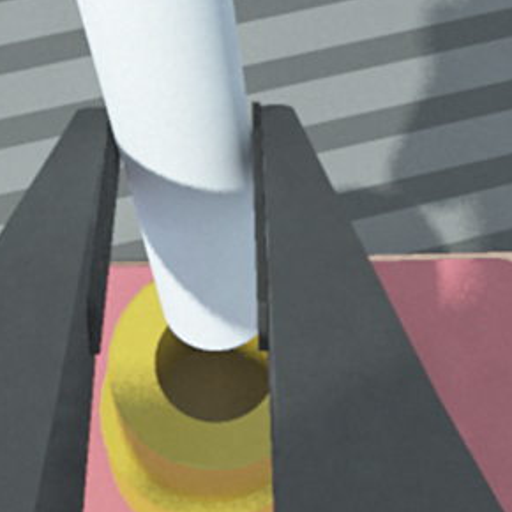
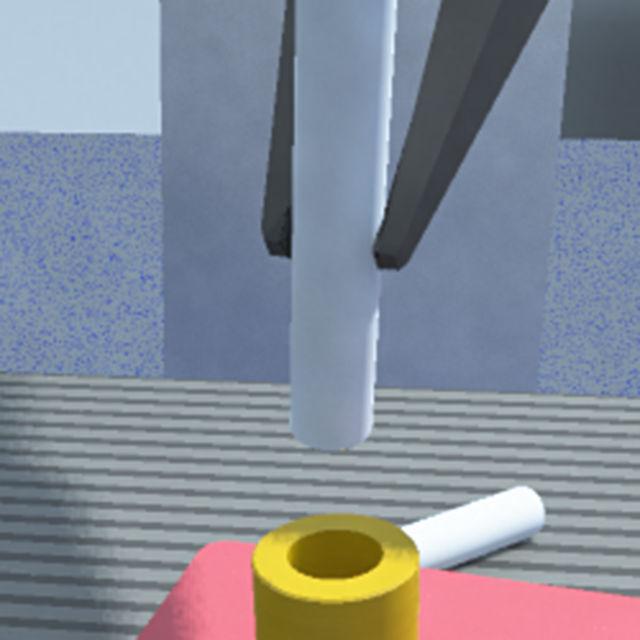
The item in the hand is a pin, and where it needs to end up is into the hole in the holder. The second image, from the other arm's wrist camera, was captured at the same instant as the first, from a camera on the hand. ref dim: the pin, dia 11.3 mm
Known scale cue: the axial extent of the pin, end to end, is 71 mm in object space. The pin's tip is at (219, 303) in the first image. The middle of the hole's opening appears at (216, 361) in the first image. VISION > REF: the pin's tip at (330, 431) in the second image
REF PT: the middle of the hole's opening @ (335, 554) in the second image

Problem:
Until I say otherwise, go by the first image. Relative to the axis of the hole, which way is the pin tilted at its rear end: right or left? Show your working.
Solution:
Tip at (219, 303)
50 mm back along its center line: (158, 11)
If it were straight, that would be at (231, 107)
The difference has a component of 76.3 px left
At about 13.51 px/mm, that's 76.3 / 13.51 = 5.6 mm
Its rear end leans asin(5.6 / 50) = 6° that way, so its tip points right
Answer: left
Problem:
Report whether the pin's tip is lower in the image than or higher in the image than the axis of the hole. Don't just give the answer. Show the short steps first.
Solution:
Tip at (219, 303), hole at (216, 361)
Gap along the axis ≈ 20.4 mm
Pushed straight in, it lands at (216, 354)
Its miss has a component of 6.7 px up in the image
Scale that way ≈ 8.57 px/mm
Offset = 6.7 / 8.57 = 0.8 mm
Answer: higher
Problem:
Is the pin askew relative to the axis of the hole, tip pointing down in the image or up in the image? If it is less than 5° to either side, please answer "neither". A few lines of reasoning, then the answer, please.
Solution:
Tip at (219, 303)
50 mm back along its center line: (158, 11)
If it were straight, that would be at (231, 107)
The difference has a component of 99.5 px up in the image
At about 12.19 px/mm, that's 99.5 / 12.19 = 8.2 mm
Its rear end leans asin(8.2 / 50) = 9° that way, so its tip points down in the image
Answer: down
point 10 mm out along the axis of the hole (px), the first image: (217, 338)
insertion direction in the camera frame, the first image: [-0.08, 0.38, 0.92]
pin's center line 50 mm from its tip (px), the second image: (342, 93)
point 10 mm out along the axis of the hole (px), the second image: (333, 494)
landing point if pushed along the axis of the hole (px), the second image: (333, 557)
